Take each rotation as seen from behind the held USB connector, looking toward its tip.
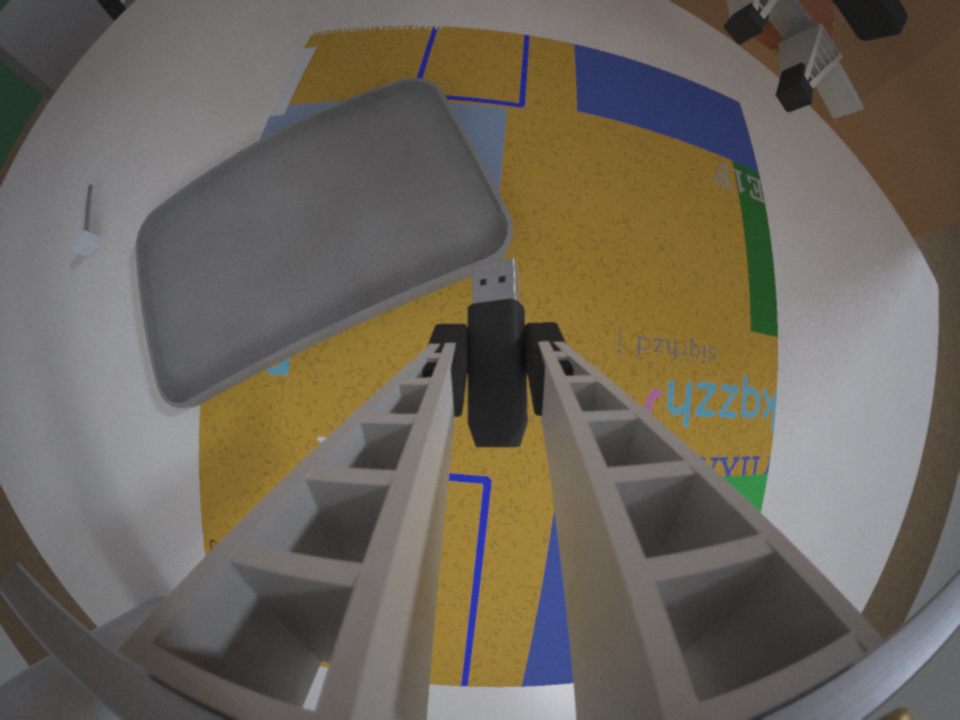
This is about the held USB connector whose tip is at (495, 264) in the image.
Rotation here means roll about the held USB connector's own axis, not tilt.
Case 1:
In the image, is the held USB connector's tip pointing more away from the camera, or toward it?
away
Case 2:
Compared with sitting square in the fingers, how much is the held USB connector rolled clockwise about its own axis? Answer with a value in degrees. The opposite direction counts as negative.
-20.3
